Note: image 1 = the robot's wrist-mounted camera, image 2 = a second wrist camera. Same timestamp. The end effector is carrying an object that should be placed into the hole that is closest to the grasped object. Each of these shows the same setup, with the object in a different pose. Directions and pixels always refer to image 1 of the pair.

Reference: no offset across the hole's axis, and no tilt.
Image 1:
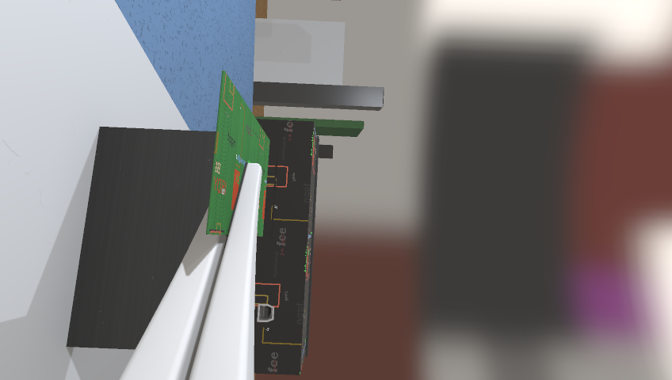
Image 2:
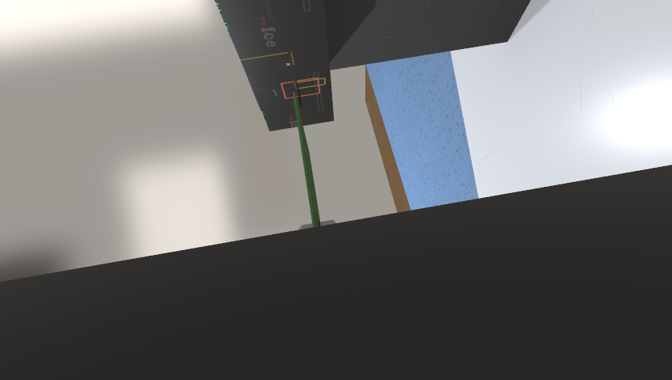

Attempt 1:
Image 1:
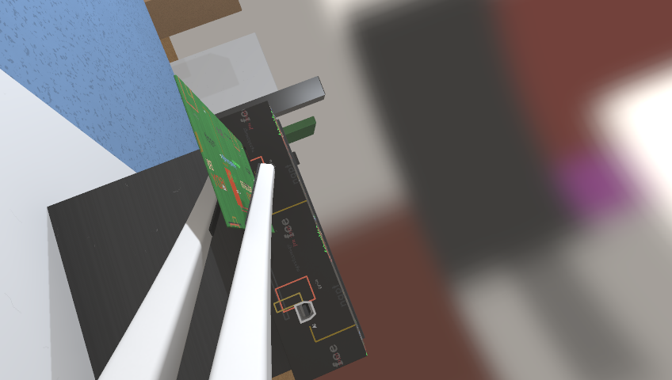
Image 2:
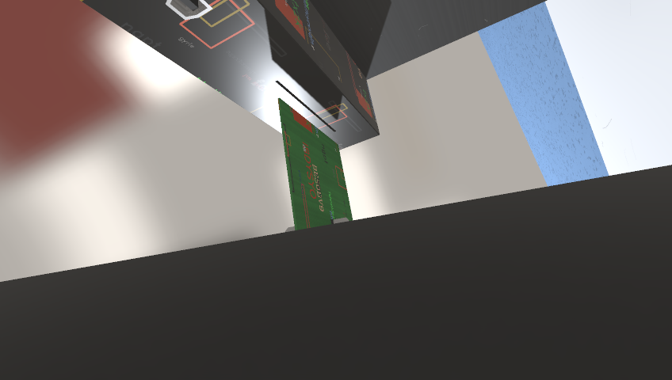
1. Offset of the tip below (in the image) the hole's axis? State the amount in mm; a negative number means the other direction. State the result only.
-0.1

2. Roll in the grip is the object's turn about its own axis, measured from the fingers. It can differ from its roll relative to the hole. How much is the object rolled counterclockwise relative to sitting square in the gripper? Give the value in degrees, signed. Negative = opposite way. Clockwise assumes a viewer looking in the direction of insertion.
24.4

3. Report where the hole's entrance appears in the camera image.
[260, 189]

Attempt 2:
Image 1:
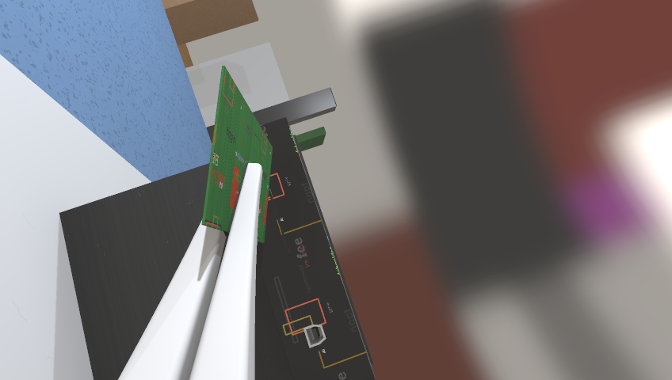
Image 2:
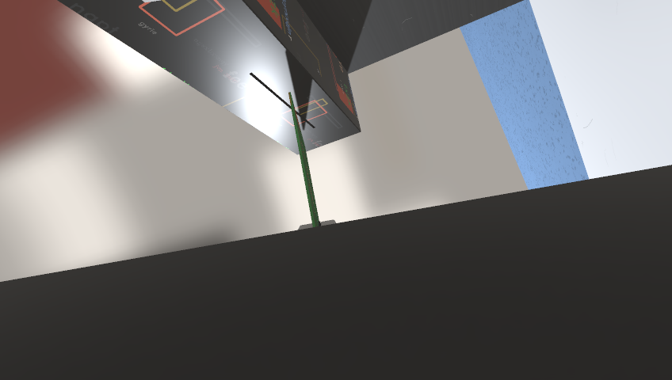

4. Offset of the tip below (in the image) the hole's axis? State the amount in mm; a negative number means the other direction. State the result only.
-6.6

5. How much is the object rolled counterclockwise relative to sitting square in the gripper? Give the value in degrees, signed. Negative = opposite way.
-0.1

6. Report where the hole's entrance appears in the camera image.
[274, 206]

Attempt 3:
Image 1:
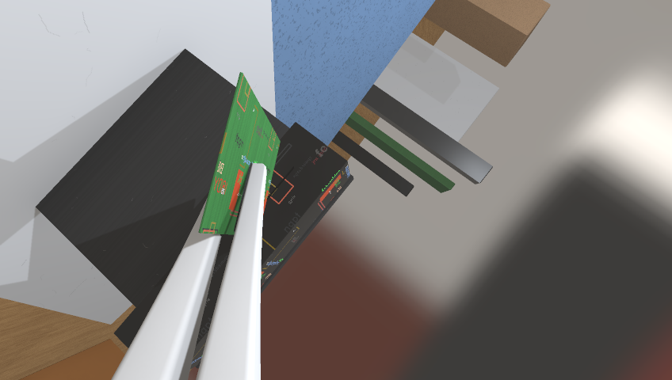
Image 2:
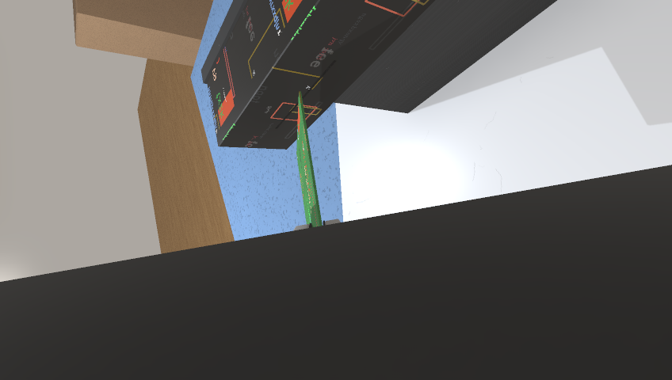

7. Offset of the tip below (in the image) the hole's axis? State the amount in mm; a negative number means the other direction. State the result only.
-6.8

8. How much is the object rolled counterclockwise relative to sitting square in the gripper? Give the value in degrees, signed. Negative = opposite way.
-8.9

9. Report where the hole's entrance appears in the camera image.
[263, 202]
